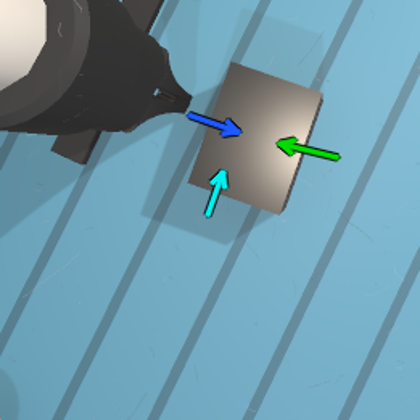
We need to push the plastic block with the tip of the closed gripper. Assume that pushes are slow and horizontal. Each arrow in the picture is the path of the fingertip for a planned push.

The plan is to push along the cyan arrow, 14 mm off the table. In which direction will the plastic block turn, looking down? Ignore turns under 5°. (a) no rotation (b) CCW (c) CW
c

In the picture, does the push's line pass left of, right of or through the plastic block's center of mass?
Left of it

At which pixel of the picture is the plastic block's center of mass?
[260, 139]

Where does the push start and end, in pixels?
From [207, 214] to [222, 172]
